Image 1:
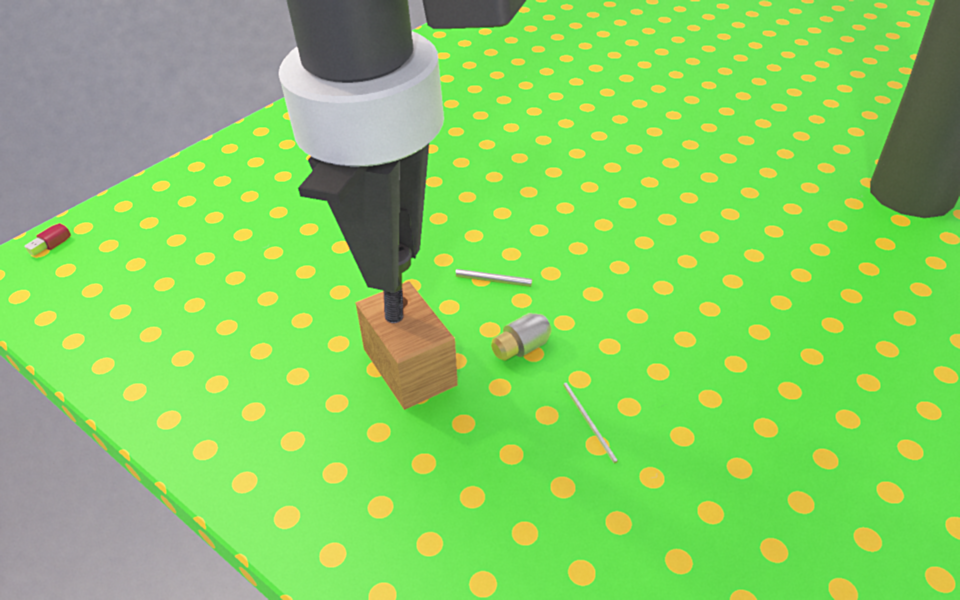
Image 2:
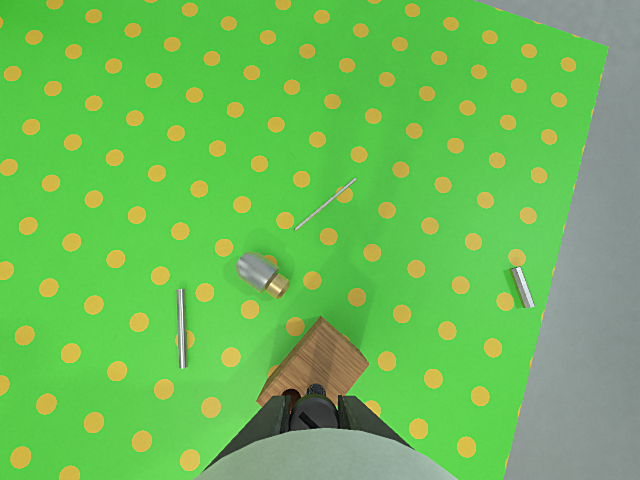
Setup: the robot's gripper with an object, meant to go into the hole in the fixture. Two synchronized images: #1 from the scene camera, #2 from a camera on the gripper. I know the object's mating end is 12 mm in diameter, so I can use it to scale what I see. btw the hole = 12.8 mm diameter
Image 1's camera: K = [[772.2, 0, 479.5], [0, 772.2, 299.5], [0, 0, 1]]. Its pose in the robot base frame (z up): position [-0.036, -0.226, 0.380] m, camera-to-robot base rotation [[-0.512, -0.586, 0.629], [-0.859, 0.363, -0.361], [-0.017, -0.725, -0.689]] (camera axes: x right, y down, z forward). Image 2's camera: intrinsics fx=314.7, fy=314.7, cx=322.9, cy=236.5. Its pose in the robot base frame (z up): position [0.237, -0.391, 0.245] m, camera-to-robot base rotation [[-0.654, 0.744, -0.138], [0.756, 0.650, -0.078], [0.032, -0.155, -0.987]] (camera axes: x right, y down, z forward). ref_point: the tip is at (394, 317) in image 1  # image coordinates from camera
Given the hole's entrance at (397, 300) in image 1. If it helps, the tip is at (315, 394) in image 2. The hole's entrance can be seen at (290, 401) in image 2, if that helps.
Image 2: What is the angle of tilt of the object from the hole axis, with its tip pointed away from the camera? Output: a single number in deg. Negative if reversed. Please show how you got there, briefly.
If it were straight, the object would be seen about 18° from end-on
It's seen about 14° from end-on
Its tail end leans 18 - 14 = 4° towards the camera, so its tip points away from the camera
Final answer: 4
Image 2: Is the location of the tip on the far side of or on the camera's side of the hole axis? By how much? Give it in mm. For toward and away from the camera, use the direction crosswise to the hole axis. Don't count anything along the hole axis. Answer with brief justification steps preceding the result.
Image 2: tip at (315, 394), hole at (290, 401)
Image 1: tip at (394, 317), hole at (397, 300)
Let g be the gap along the axis, d the offset away from image 2's camera, and s the offset to the right in image 2
s ≈ 14.6 mm
In image 2 it looks -6.2 mm out along the axis: 0.32 g + 0.94 d - 0.1 s = -6.2
In image 1 it looks -9.9 mm out along the axis: 0.73 g + 0.37 d - 0.58 s = -9.9
Solving: g = 0.7 mm, d = -5.3 mm
Final answer: camera's side, 5.3 mm
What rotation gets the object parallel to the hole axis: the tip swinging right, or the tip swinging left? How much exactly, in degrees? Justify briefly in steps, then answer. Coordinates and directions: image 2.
Tip at (315, 394)
50 mm back along its center line: (314, 425)
If it were straight, that would be at (316, 432)
The difference has a component of 3.5 px left
At about 2.29 px/mm, that's 3.5 / 2.29 = 1.5 mm
Its tail end leans asin(1.5 / 50) = 2° that way, so its tip points right
Final answer: left, 2 deg
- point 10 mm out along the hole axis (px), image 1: (396, 288)
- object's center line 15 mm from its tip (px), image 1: (393, 299)
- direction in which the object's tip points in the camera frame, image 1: [-0.05, 0.73, 0.68]
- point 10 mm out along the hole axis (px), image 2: (289, 407)
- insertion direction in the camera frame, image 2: [-0.03, 0.16, 0.99]
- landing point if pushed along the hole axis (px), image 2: (315, 393)
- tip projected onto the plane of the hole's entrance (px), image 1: (394, 317)
